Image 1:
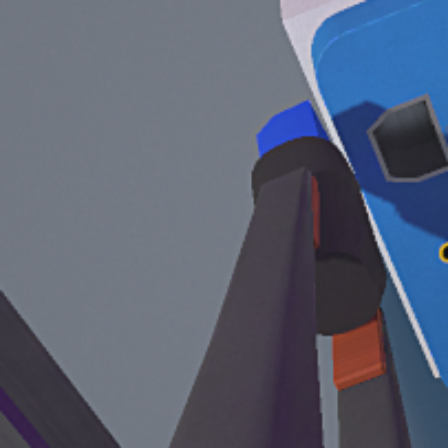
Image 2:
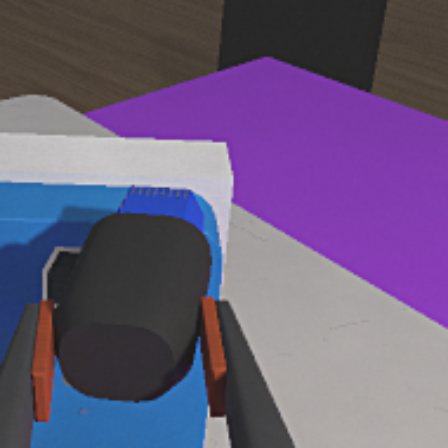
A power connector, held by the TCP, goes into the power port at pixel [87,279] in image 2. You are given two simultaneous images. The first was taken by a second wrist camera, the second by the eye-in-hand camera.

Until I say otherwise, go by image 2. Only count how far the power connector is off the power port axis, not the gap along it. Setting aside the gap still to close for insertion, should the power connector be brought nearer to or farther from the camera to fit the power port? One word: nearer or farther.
farther

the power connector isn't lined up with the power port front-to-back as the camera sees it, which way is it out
forward, toward the camera

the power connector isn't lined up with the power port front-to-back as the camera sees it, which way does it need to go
back, away from the camera

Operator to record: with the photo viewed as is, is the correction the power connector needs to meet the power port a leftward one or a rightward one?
Leftward

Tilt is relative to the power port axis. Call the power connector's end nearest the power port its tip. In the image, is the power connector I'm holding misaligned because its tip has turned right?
Yes

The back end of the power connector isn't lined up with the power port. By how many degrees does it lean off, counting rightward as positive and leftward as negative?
-10.2°

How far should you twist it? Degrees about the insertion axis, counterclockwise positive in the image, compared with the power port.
-3.3
